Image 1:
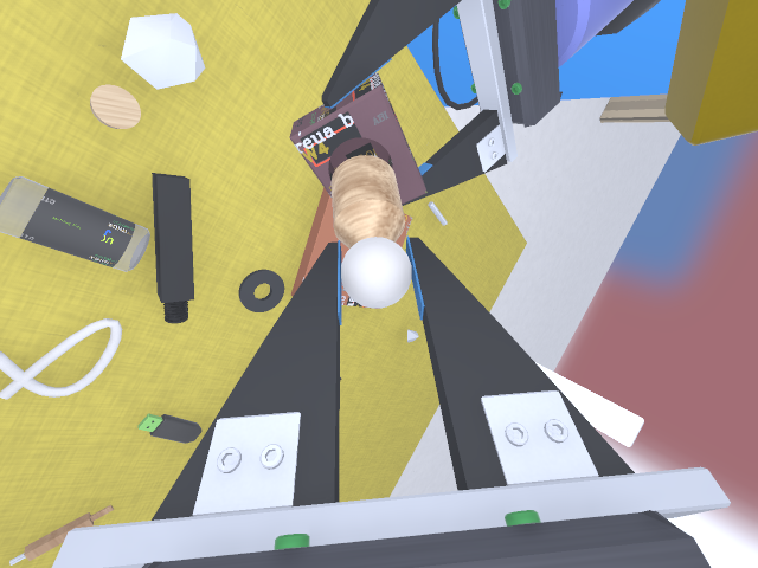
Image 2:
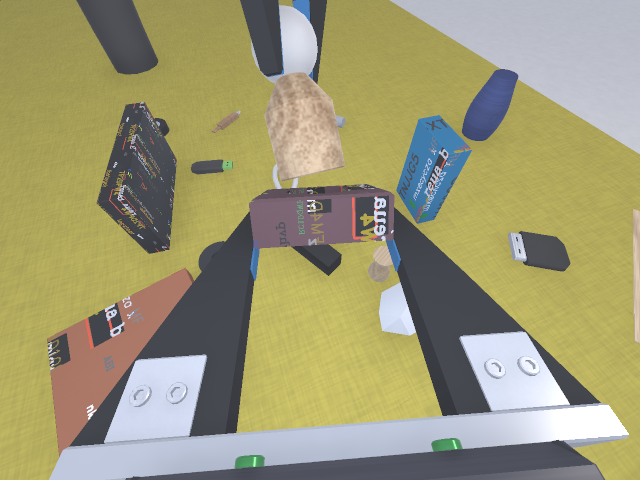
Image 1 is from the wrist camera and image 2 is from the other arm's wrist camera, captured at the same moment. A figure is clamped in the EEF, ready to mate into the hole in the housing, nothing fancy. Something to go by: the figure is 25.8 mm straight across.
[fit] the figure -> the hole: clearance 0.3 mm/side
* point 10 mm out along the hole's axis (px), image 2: (318, 164)
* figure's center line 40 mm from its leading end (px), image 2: (287, 61)
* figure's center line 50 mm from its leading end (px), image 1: (378, 287)
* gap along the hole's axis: 6 mm
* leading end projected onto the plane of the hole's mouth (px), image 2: (313, 190)
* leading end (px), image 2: (313, 174)
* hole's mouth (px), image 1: (360, 170)
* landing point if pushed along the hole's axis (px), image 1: (362, 175)
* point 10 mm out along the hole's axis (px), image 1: (361, 183)
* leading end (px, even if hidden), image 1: (363, 183)
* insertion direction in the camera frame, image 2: [0.05, 0.96, 0.27]
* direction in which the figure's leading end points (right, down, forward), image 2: [0.22, 0.95, 0.24]

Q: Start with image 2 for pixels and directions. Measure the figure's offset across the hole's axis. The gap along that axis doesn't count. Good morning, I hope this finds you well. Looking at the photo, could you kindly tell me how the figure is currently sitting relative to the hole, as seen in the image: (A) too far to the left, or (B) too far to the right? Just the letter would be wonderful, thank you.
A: A

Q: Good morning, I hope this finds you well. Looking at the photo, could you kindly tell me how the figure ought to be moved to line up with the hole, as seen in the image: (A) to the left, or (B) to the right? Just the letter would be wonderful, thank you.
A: B

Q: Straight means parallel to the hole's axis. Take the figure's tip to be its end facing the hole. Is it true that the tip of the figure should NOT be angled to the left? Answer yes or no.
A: no

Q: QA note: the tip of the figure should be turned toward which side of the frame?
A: Left
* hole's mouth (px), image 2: (319, 190)

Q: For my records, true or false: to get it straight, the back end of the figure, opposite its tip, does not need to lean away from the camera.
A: True

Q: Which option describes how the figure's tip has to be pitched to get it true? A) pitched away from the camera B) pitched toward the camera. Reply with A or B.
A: A
